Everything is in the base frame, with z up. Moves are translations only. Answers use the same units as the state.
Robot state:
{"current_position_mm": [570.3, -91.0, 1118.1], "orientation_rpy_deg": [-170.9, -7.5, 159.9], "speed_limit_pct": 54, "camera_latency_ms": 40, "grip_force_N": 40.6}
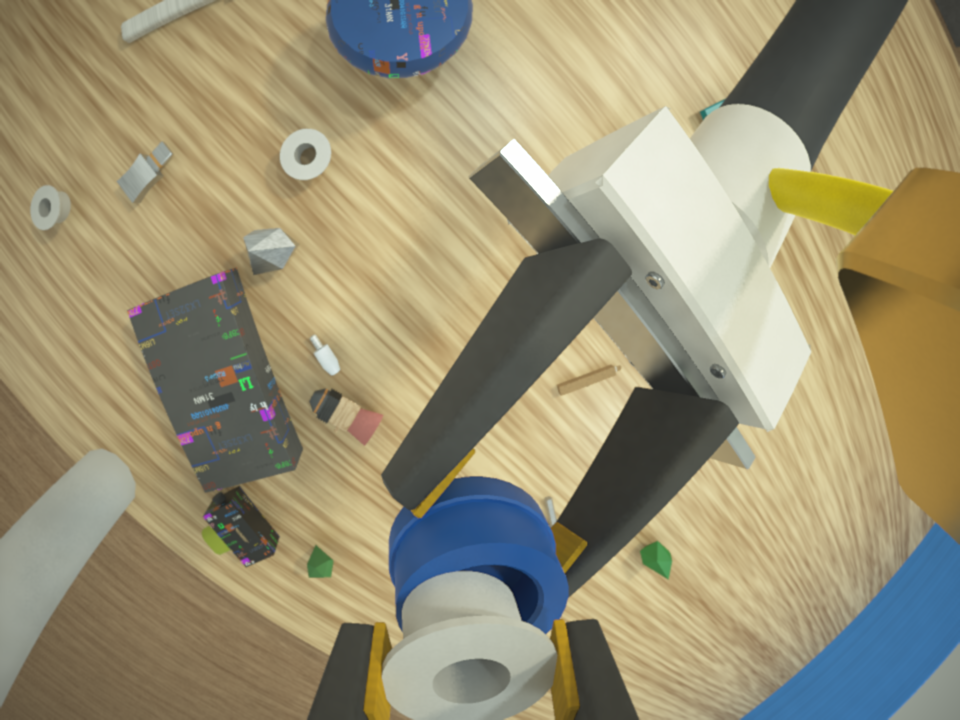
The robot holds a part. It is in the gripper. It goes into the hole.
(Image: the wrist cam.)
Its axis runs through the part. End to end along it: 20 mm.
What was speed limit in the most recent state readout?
54%

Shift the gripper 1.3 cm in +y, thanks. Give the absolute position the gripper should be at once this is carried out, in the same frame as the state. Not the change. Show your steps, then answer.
Now at [570.3, -91.0, 1118.1]
Move by [0.0, 13.0, 0.0]
x: 570.3 + 0.0 = 570.3
y: -91.0 + 13.0 = -78.0
z: 1118.1 + 0.0 = 1118.1
So: [570.3, -78.0, 1118.1]
